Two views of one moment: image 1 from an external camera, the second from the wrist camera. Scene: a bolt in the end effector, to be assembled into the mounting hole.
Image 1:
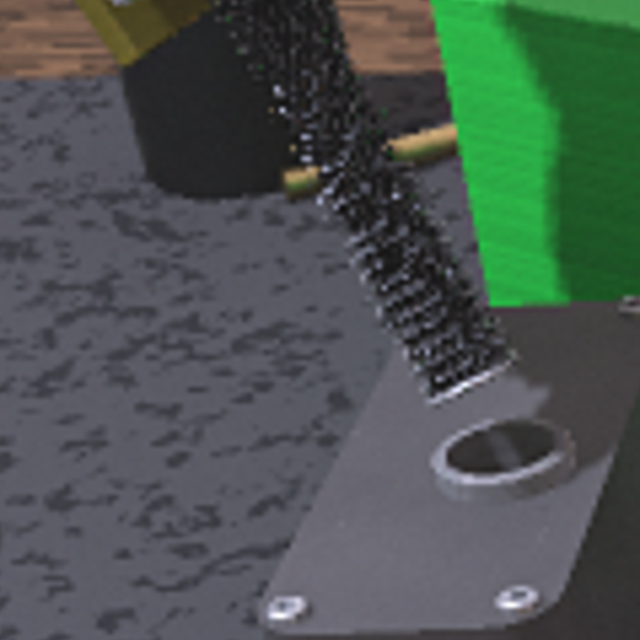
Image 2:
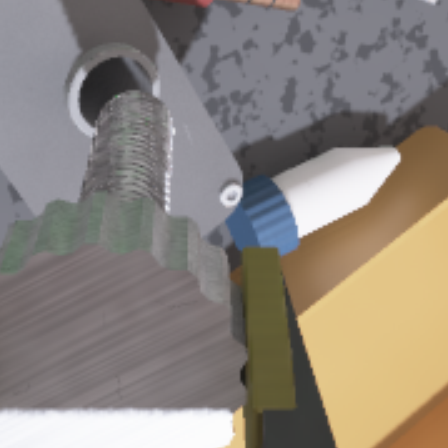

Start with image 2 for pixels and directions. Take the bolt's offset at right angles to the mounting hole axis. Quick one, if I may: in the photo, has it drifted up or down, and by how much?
Down, 2.5 mm
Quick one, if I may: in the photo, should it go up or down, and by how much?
Up, 2.5 mm
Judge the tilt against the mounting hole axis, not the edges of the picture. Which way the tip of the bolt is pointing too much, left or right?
It points too much to the right.
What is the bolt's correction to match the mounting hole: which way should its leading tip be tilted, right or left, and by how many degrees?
Left, 26 degrees
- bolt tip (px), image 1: (474, 383)
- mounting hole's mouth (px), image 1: (501, 448)
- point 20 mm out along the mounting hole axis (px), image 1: (477, 326)
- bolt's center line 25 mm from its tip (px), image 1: (391, 229)
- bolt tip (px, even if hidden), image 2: (135, 125)
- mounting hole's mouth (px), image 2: (116, 94)
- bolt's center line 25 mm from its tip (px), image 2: (127, 178)
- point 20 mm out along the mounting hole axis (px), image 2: (152, 127)
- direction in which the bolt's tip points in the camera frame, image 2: [0.00, -0.26, 0.96]
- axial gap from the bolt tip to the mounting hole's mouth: 11.8 mm
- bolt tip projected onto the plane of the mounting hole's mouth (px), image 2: (114, 105)
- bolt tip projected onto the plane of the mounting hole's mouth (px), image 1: (489, 455)
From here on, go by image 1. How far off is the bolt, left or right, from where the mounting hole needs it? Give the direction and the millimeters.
2.0 mm left
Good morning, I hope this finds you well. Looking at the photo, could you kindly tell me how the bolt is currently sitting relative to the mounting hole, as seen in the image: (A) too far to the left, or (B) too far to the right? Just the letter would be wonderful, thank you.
A
